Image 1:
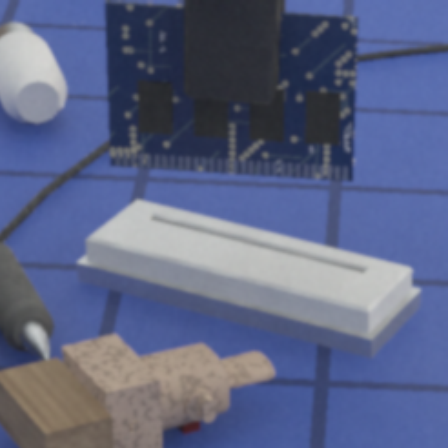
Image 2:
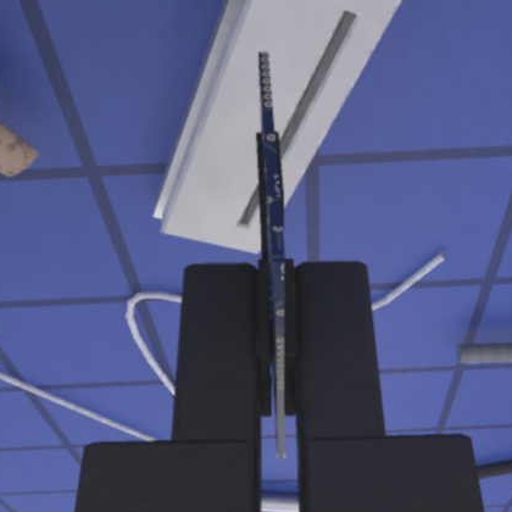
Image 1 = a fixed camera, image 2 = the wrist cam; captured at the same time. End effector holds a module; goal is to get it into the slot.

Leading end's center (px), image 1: x=231, y=173
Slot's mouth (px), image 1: x=256, y=242
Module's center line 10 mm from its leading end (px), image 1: x=231, y=135
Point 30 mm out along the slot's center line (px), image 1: x=256, y=135
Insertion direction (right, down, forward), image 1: [-0.05, 0.80, 0.60]
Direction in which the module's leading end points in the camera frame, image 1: [-0.05, 0.82, 0.58]
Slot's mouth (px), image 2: x=288, y=136
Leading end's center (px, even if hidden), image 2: x=267, y=189
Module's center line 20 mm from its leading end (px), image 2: x=272, y=271
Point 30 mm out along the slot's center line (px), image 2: x=293, y=241
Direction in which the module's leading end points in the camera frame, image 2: [-0.07, -0.81, 0.58]
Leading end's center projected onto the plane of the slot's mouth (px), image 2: x=265, y=116
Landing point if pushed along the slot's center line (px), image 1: x=232, y=249
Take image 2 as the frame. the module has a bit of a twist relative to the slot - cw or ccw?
ccw
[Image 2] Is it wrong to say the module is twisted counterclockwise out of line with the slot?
No
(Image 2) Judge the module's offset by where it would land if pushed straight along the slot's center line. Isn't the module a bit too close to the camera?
Yes
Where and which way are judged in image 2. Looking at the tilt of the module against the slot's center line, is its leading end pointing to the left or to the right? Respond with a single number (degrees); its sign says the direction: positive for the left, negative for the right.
2
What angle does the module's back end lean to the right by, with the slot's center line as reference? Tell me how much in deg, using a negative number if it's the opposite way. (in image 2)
2
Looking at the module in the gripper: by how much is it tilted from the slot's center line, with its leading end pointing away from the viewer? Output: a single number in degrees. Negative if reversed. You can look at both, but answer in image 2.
0
